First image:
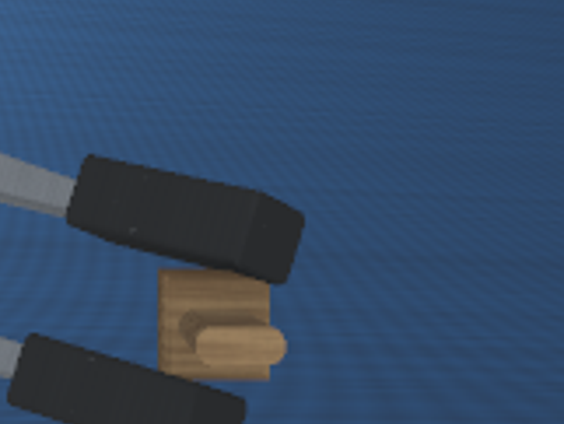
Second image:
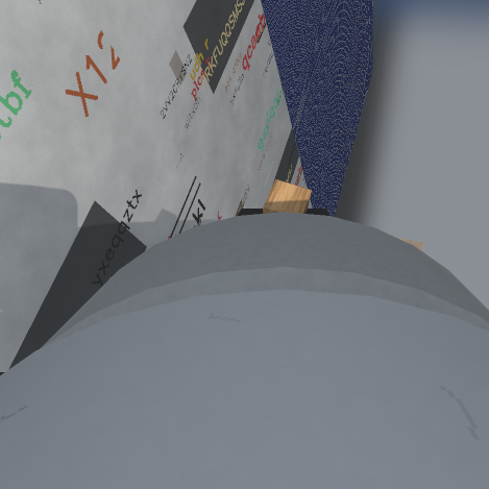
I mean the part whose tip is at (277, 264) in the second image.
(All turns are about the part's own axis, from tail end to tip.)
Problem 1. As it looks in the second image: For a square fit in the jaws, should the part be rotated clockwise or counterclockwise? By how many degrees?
Counterclockwise, 18°
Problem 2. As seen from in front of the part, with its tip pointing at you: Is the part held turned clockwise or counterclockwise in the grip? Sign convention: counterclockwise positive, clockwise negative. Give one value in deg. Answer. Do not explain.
18
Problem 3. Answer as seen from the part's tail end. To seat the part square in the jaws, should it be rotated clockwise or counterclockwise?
Counterclockwise
